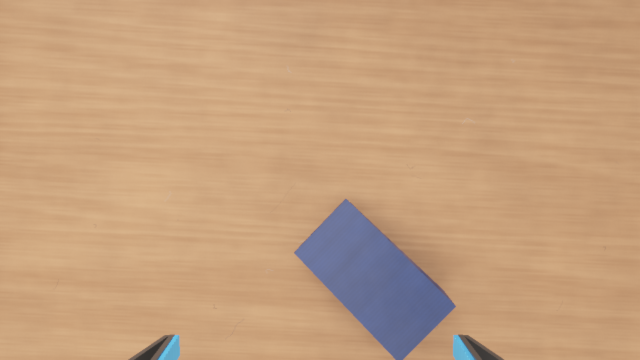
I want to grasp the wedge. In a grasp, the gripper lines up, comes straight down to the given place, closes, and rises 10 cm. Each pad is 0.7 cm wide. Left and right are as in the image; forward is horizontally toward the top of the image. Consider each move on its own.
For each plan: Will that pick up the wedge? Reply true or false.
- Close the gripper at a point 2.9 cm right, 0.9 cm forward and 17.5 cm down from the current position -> false
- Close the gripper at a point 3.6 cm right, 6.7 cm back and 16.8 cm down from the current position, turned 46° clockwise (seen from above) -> false
